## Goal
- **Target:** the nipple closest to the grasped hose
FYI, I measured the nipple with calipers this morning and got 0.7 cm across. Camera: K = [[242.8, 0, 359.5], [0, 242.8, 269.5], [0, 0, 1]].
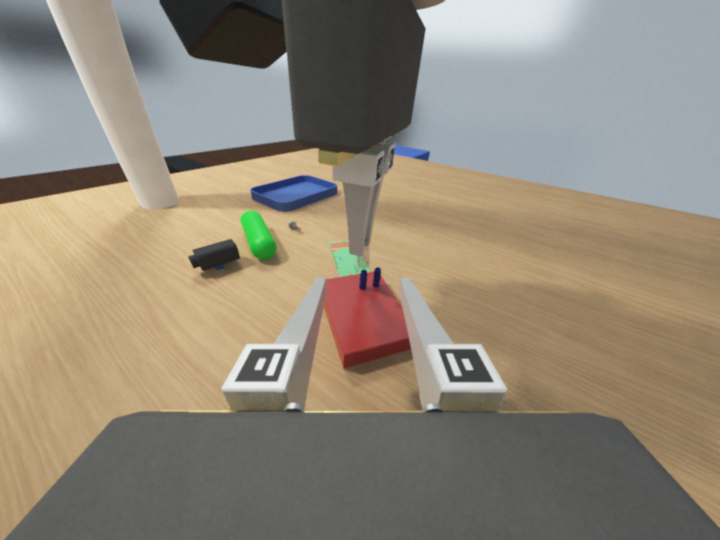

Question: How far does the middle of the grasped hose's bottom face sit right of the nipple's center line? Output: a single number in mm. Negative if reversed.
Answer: -1.3
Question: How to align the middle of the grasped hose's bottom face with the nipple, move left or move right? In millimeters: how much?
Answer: right, 1.3 mm
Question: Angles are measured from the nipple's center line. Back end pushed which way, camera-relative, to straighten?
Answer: Away from the camera.
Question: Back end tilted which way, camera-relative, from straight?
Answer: Toward the camera.
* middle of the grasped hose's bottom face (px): (363, 264)
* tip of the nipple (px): (364, 271)
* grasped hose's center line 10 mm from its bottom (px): (362, 256)
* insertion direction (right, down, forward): [-0.06, 0.80, 0.59]
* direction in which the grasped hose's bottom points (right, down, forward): [0.03, 0.61, 0.79]
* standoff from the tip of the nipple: 7.5 mm
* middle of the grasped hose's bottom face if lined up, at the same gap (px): (364, 264)
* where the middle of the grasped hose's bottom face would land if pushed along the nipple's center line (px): (362, 271)
